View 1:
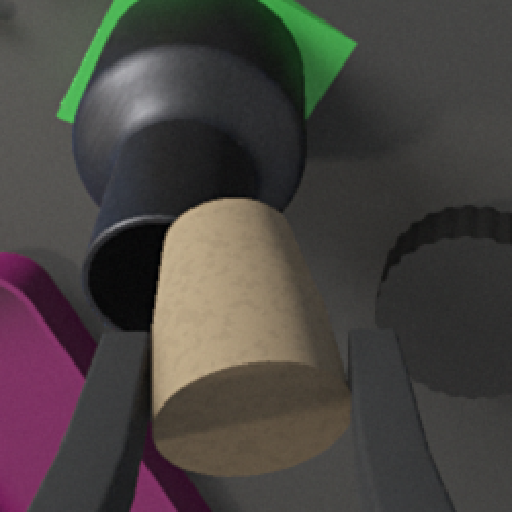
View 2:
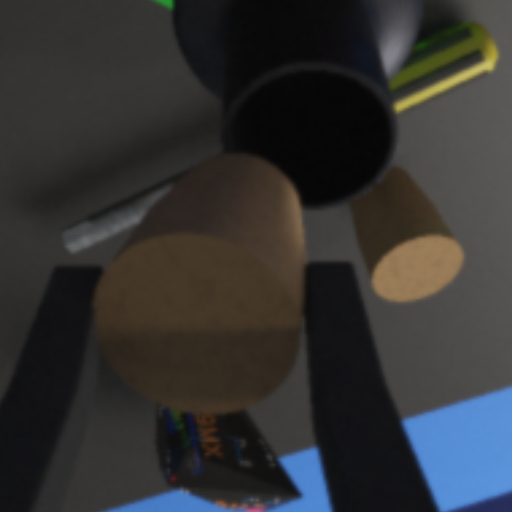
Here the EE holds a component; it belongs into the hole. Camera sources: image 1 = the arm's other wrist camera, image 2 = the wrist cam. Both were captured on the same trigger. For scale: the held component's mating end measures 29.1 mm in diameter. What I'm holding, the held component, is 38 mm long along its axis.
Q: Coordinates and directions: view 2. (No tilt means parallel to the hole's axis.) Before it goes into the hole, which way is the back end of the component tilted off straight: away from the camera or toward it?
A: The back end is tilted 11.4° toward the camera.

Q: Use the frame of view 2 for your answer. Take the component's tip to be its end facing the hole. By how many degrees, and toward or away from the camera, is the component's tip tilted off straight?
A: 11.4 degrees, away from the camera.

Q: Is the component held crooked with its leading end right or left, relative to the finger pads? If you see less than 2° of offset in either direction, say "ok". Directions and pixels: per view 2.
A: Right

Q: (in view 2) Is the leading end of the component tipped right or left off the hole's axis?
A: Right

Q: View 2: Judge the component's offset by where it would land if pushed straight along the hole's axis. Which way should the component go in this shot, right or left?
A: It should go right.

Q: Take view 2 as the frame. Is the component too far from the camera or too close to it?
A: Too far from the camera, by 12 mm.

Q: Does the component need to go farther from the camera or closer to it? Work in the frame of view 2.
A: Closer to the camera, by 12 mm.
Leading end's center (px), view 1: (228, 245)
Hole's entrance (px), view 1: (164, 285)
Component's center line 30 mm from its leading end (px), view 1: (248, 381)
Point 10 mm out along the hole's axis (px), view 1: (157, 319)
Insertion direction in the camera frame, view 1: [-0.01, -0.54, 0.84]
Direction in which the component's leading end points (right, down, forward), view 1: [-0.16, -0.68, 0.71]
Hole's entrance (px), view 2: (310, 141)
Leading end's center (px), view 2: (237, 211)
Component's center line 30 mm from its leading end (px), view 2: (205, 299)
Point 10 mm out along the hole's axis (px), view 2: (314, 173)
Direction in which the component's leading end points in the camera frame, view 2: [0.14, -0.37, 0.92]
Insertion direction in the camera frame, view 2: [-0.01, -0.54, 0.84]
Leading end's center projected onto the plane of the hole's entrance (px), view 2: (237, 197)
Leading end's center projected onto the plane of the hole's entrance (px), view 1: (230, 231)

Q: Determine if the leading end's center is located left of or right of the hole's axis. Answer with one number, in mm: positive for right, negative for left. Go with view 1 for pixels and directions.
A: 11

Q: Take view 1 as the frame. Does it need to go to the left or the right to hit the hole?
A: left
